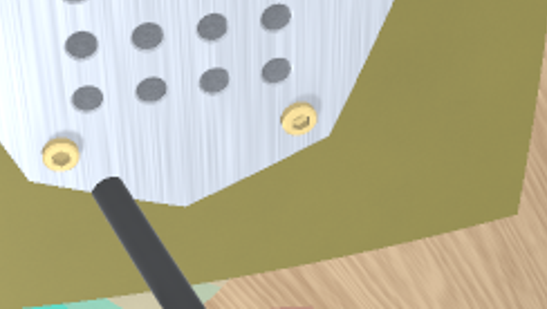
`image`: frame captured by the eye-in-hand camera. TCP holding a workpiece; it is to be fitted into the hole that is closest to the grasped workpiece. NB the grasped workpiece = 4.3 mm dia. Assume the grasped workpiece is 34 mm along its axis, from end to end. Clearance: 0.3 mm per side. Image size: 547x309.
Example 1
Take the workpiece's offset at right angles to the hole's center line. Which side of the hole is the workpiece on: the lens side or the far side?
the far side

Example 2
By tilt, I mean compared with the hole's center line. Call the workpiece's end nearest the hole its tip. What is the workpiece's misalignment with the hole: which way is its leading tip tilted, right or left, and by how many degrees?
Left, 17 degrees

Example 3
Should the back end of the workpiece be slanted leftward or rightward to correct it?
It should be slanted leftward.

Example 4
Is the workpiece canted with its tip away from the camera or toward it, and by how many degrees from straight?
Tip toward the camera, 14°

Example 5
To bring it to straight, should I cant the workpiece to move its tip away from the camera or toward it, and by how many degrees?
Tip away from the camera, 14°

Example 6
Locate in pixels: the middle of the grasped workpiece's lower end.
(107, 188)

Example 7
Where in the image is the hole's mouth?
(82, 46)

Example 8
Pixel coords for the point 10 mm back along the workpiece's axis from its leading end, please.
(142, 244)

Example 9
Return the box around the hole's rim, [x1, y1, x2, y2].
[66, 32, 97, 59]

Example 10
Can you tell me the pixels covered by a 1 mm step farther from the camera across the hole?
5.5

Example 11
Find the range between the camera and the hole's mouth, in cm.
15.9 cm

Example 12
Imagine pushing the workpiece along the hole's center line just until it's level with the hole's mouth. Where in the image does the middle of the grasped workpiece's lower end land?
(82, 60)

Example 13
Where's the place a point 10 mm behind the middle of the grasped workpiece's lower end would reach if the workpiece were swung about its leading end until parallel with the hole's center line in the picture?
(117, 239)
